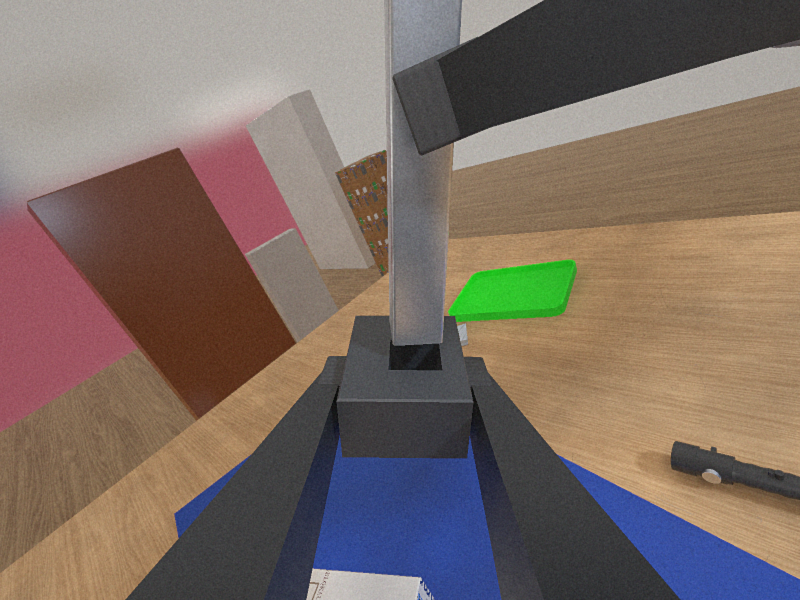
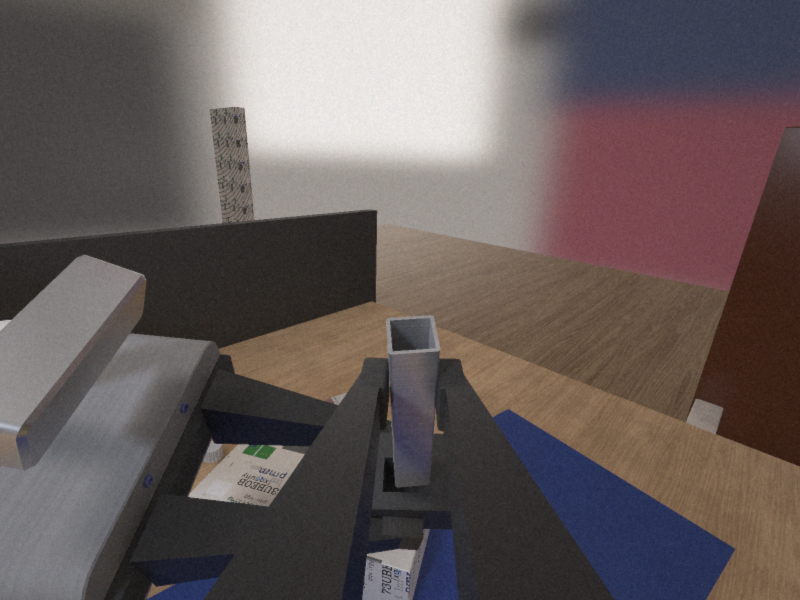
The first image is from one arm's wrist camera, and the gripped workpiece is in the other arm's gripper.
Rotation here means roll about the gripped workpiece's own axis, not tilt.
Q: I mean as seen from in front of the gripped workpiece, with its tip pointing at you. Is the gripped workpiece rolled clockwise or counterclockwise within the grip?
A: clockwise

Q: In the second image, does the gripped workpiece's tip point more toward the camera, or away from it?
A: away
